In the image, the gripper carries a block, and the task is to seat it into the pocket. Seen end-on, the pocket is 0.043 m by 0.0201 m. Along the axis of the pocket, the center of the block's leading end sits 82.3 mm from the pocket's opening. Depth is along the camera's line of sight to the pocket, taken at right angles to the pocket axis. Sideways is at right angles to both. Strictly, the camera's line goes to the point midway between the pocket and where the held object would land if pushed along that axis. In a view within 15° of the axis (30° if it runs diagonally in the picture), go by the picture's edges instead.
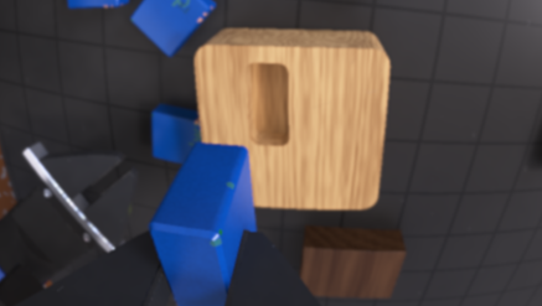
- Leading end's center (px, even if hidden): (228, 199)
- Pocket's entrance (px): (267, 106)
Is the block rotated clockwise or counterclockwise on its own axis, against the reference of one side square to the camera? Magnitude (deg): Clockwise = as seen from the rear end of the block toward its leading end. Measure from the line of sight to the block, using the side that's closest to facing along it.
Counterclockwise, 20°
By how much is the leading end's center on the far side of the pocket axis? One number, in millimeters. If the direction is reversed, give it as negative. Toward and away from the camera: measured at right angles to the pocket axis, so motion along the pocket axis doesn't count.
-8.3
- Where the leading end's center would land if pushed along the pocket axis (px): (268, 89)
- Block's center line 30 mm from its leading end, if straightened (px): (199, 282)
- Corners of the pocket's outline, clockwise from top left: (245, 62), (288, 63), (289, 146), (249, 144)
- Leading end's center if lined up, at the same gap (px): (229, 222)
